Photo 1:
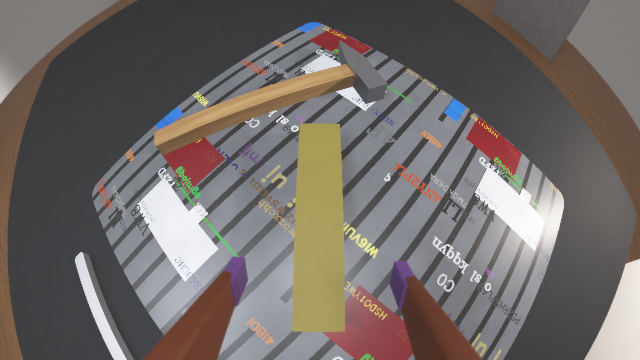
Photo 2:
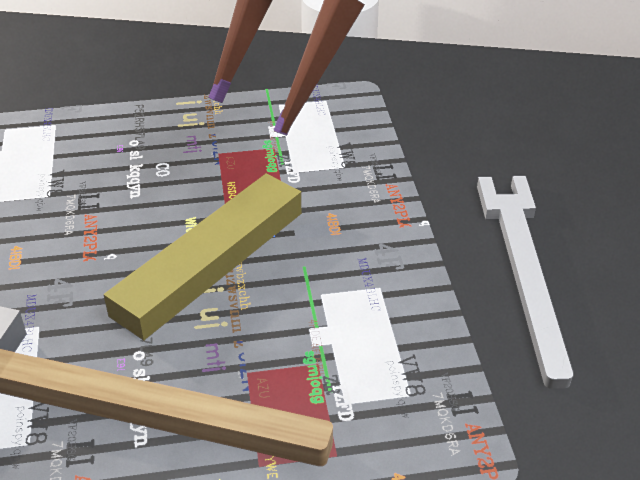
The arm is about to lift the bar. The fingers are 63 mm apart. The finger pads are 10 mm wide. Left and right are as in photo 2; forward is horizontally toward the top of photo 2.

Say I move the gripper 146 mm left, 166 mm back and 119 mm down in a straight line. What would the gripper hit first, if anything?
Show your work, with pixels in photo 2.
Path of the gripper's tip: [246, 116] to [44, 379]
Height above the table: 117 mm to -1 mm
After 222 mm, a finger hits the hammer at [95, 373].
Answer: The hammer
